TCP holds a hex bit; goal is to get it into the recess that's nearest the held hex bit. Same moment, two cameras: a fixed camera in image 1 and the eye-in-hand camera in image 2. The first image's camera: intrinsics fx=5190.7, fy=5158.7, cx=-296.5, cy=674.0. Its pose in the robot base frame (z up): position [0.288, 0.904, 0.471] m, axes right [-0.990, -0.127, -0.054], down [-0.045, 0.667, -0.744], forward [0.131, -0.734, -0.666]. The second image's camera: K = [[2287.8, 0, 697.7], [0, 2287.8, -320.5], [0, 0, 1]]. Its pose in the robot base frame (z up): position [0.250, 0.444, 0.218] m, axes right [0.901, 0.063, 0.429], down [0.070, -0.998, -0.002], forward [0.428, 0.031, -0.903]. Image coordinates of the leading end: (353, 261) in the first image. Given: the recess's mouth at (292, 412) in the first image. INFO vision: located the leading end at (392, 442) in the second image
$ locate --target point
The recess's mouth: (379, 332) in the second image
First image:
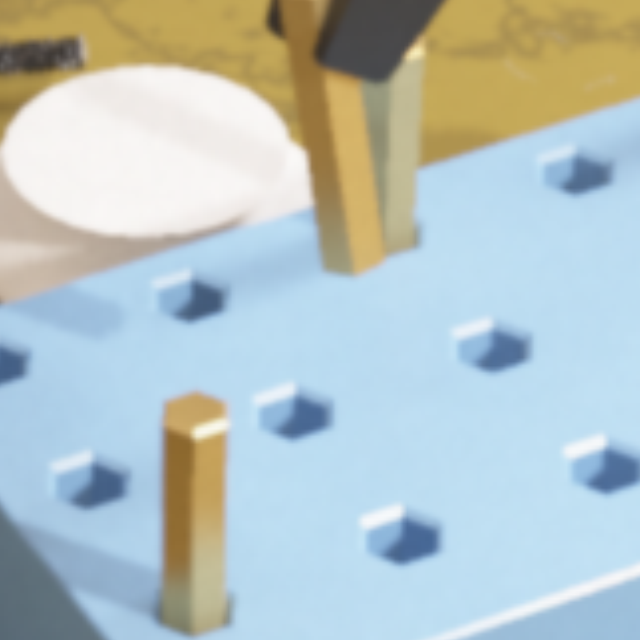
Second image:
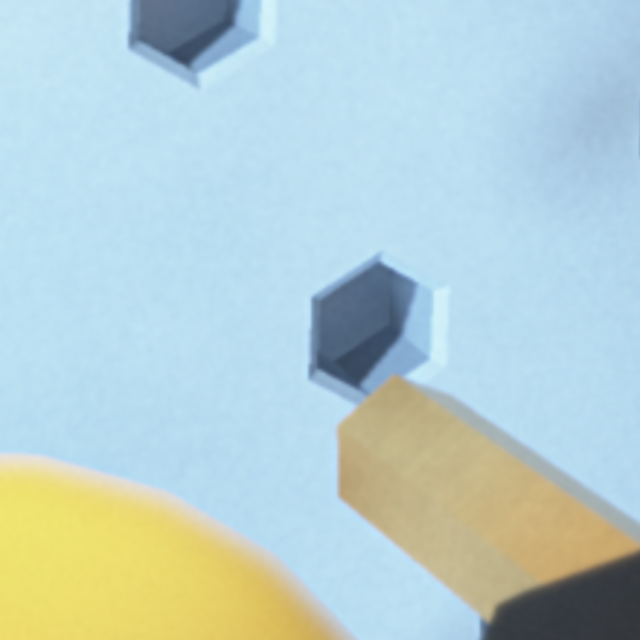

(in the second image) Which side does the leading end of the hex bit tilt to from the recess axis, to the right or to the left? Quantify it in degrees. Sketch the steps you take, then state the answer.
Leading end at (392, 442)
20 mm back along its center line: (563, 571)
If it were straight, that would be at (511, 558)
The difference has a component of 54.9 px to the right
At about 18.23 px/mm, that's 54.9 / 18.23 = 3.0 mm
Its rear end leans asin(3.0 / 20) = 9° that way, so its leading end points to the left
Answer: left, 9 degrees
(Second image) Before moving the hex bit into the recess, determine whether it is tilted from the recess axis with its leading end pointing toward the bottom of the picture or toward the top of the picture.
up
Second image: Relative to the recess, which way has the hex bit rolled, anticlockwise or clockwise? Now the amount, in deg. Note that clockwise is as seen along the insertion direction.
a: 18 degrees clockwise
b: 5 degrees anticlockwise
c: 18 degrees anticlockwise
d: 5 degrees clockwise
b
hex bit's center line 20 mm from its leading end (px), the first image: (332, 122)
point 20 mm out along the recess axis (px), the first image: (296, 284)
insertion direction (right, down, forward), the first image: [0.05, 0.74, 0.67]
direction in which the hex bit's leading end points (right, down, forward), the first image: [0.20, 0.78, 0.60]
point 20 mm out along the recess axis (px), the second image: (476, 414)
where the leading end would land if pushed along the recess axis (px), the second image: (285, 339)
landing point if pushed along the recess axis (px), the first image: (347, 413)
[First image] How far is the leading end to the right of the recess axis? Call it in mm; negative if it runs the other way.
6.7
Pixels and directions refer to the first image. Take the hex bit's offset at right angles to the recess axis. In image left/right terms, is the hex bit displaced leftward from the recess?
No
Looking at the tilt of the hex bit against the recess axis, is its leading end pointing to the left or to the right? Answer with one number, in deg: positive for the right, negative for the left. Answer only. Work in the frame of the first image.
9
